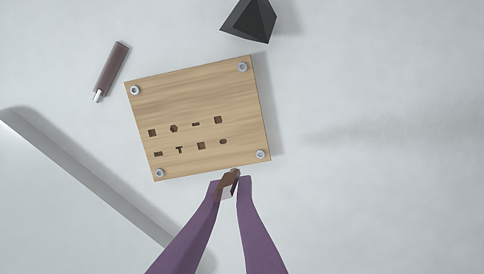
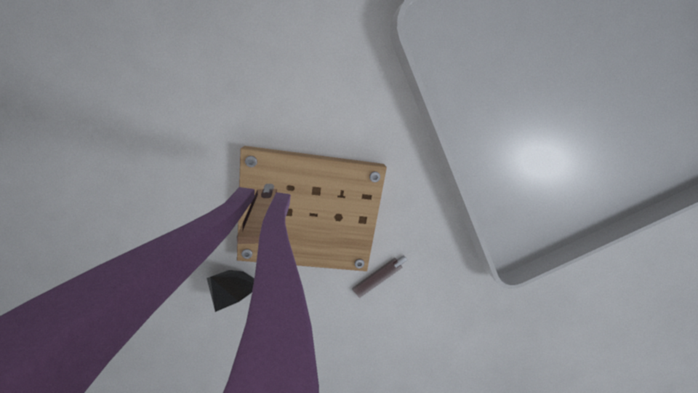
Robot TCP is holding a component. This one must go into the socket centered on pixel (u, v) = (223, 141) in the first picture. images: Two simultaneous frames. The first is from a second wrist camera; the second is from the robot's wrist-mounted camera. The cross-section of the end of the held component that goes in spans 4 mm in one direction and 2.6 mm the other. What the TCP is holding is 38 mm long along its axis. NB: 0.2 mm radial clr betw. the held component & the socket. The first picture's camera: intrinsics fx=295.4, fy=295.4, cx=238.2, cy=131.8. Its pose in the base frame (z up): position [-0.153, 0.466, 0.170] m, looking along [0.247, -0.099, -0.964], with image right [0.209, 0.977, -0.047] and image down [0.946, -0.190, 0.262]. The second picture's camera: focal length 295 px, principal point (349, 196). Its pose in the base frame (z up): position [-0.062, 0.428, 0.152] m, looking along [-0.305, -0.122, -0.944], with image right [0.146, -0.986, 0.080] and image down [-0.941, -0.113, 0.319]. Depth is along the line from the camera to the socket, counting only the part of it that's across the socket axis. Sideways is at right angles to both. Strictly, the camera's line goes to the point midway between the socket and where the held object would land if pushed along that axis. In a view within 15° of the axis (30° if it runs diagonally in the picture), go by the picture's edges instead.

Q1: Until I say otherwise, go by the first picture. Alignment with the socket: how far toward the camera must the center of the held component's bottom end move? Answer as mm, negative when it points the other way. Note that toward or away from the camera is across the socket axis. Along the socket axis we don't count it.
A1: +4.7
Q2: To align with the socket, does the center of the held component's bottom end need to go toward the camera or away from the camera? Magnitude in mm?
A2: toward, 4.7 mm
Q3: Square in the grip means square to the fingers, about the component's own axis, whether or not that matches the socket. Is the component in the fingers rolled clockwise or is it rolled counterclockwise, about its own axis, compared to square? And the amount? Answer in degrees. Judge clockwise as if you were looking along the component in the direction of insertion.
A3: Can't tell exactly from this view: probably between 8 degrees clockwise and 23 degrees counterclockwise. A closer look or another angle would help.
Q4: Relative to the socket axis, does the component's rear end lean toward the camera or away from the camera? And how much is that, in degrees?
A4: toward, 6 degrees
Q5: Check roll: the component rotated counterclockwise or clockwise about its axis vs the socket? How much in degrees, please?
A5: Can't tell exactly from this view: somewhere between 19 degrees clockwise and 12 degrees counterclockwise. A closer look or another angle would help.
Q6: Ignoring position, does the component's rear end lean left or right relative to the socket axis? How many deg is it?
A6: left, 5 degrees
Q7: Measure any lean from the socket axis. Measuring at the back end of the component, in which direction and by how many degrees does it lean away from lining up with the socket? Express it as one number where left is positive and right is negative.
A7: +5°
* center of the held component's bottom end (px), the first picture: (233, 170)
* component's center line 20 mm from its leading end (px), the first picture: (228, 182)
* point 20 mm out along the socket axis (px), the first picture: (219, 153)
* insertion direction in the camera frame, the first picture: [0.05, -0.26, 0.96]
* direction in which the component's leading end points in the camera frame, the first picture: [0.11, -0.13, 0.99]
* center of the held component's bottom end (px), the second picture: (269, 186)
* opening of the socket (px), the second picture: (290, 188)
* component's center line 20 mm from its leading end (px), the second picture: (260, 210)
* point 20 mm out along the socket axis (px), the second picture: (285, 201)
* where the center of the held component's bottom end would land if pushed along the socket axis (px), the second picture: (278, 170)
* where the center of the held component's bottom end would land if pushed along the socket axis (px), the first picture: (236, 152)
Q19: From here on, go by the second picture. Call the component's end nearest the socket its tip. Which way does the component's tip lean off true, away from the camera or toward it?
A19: Toward
